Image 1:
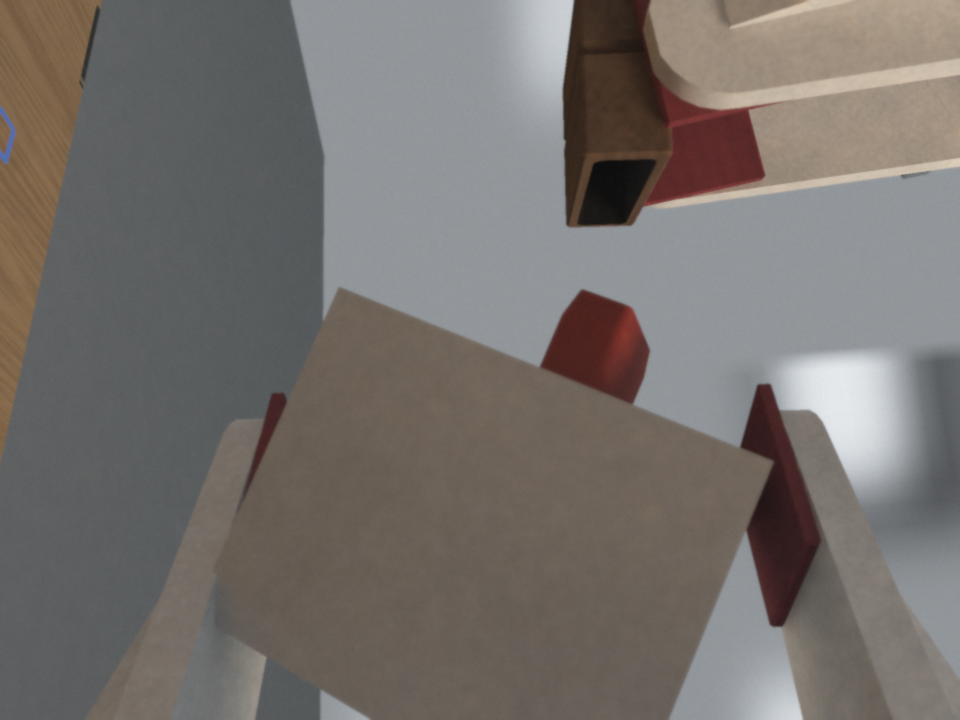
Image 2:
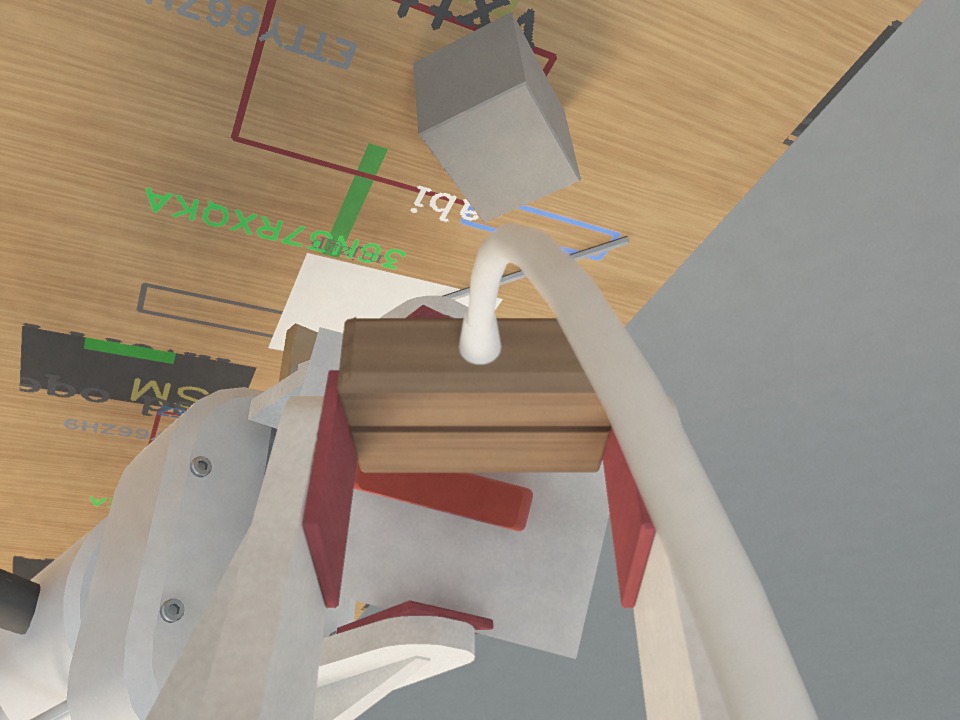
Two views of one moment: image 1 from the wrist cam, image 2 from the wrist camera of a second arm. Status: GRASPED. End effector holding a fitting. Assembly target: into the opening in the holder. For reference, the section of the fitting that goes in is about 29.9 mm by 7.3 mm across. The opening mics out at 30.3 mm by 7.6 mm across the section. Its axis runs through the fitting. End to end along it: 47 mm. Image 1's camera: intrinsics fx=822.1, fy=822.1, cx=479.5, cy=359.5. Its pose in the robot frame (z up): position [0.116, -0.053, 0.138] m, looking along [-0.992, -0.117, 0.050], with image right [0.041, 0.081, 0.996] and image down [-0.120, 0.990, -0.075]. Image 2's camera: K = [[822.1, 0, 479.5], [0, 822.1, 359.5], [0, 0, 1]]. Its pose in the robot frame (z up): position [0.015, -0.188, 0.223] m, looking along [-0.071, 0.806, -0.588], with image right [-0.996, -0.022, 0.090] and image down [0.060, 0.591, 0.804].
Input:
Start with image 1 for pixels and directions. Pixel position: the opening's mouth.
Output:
x=611, y=196
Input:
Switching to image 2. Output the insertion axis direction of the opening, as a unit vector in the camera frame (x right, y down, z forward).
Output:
[0.00, -0.54, -0.84]
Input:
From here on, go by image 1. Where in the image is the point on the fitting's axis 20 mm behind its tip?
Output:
x=557, y=469
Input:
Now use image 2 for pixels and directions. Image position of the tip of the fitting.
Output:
x=440, y=489
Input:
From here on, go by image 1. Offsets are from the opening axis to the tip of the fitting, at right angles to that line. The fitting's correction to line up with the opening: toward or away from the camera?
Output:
Away
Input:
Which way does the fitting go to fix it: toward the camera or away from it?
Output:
Away from the camera, 6.4 mm.
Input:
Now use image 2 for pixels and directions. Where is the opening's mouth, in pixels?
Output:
x=480, y=439
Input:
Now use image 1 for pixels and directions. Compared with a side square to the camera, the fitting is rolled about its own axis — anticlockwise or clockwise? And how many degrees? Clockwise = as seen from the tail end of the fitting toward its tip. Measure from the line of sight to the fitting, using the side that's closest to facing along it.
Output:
11.0° anticlockwise
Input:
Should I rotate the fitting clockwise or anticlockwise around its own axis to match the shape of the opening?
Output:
clockwise
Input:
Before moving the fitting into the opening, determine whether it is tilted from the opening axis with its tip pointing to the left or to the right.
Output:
right
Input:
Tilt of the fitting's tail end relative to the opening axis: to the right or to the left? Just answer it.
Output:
left
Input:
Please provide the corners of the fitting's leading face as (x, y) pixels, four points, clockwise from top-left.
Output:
x=579, y=287, x=632, y=306, x=650, y=351, x=608, y=335
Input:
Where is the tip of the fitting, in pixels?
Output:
x=619, y=323
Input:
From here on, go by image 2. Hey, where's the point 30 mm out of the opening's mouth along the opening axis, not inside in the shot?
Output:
x=480, y=518
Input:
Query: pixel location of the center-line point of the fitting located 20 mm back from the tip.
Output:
x=446, y=487
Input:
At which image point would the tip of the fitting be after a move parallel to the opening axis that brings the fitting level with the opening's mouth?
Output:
x=435, y=437
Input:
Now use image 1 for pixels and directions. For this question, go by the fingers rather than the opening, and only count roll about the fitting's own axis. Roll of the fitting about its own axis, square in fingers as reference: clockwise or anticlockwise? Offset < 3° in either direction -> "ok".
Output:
anticlockwise
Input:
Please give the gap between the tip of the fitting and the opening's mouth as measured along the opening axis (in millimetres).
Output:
18.3
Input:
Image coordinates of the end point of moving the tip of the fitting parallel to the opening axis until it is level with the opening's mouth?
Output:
x=614, y=182
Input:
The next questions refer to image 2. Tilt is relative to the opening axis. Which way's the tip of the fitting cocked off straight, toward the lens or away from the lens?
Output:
Toward
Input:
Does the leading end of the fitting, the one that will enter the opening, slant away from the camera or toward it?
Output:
toward
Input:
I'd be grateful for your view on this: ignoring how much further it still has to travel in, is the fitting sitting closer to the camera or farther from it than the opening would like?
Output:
farther
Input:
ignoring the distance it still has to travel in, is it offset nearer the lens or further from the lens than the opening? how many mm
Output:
further from the lens, 0.7 mm
